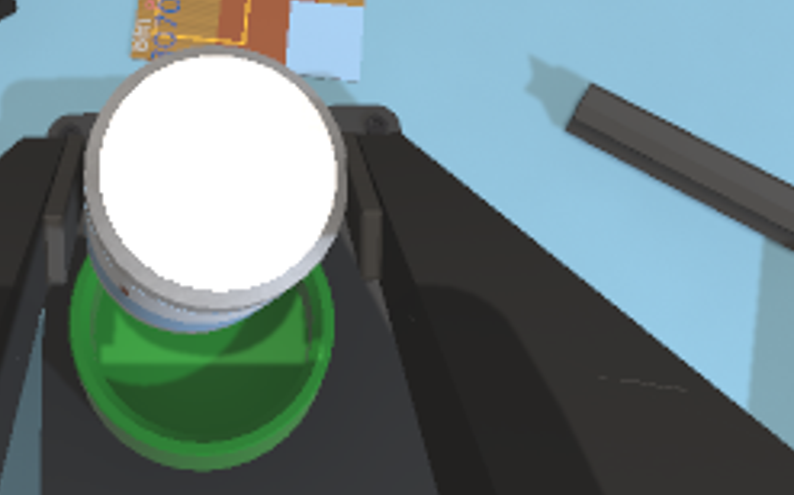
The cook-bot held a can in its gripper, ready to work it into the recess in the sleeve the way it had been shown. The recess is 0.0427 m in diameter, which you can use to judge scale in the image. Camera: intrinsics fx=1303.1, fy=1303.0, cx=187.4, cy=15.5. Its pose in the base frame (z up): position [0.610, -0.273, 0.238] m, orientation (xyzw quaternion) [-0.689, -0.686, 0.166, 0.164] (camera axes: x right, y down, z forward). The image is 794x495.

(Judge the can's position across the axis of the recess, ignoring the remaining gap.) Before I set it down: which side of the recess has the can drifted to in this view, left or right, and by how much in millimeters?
Left, 2.3 millimeters
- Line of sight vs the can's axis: 9°
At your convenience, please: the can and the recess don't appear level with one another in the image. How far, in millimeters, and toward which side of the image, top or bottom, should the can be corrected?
Toward the bottom, 5.2 mm
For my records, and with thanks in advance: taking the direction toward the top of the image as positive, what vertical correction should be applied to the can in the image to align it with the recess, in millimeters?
-5.2 mm
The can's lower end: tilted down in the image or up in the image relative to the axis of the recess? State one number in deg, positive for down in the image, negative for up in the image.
-10
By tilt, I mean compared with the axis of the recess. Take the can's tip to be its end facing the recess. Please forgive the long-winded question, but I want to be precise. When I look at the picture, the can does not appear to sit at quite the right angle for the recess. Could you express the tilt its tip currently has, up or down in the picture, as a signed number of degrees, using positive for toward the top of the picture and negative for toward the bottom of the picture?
+10°
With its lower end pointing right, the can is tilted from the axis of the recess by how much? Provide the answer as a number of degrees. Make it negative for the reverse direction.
-4
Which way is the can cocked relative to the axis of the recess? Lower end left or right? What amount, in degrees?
4° left
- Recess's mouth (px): [201, 316]
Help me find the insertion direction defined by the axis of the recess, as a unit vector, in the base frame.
[0.00, 0.00, -1.00]
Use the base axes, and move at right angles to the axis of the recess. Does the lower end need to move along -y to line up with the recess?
No
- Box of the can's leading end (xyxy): [98, 140, 278, 321]
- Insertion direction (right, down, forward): [0.00, 0.45, 0.89]
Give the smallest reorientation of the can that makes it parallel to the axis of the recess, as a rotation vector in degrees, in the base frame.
[4, -10, 0]
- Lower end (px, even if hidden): [188, 228]
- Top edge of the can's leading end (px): [189, 139]
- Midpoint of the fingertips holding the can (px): [211, 162]
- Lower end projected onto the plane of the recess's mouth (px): [189, 289]
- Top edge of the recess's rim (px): [200, 209]
